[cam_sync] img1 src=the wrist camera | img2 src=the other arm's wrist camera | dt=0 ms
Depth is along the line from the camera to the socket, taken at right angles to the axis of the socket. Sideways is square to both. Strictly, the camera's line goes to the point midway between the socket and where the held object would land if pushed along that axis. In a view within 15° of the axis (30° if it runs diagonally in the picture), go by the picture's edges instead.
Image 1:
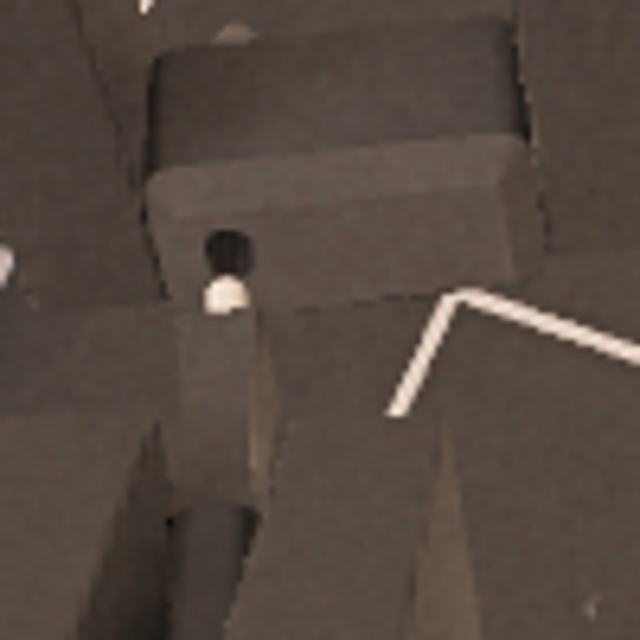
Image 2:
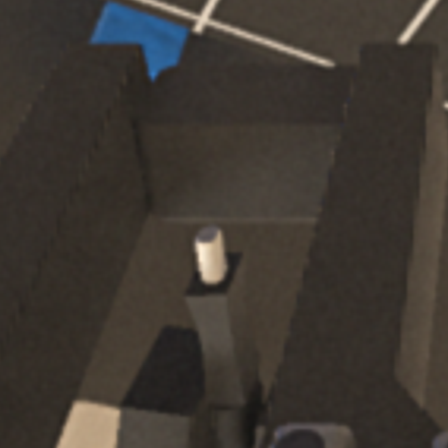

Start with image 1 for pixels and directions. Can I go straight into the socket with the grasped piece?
Yes. It's lined up and straight, so slide it straight in.
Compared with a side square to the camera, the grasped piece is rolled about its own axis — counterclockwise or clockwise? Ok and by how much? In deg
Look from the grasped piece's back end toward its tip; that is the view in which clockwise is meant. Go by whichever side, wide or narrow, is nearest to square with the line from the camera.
Unclear from this view: somewhere between 3° clockwise and 31° counterclockwise. A closer look or another angle would help.
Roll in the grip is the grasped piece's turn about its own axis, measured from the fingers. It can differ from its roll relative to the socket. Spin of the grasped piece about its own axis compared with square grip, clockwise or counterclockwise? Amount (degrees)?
Hard to tell from this view: probably between 9° clockwise and 25° counterclockwise. I'd look again from closer, or from another side.
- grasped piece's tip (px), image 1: [229, 300]
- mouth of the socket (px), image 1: [230, 254]
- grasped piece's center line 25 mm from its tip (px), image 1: [224, 568]
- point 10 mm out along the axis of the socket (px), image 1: [227, 353]
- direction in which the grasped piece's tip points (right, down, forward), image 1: [-0.18, -0.67, 0.72]
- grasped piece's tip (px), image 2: [208, 234]
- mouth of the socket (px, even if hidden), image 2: [202, 205]
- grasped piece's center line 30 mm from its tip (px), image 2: [238, 412]
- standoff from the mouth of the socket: 4.6 mm
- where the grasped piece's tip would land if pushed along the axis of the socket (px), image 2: [203, 205]
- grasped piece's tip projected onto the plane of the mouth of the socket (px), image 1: [230, 255]
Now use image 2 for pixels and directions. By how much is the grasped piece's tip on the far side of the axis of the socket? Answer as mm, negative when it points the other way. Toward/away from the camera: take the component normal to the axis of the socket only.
0.1
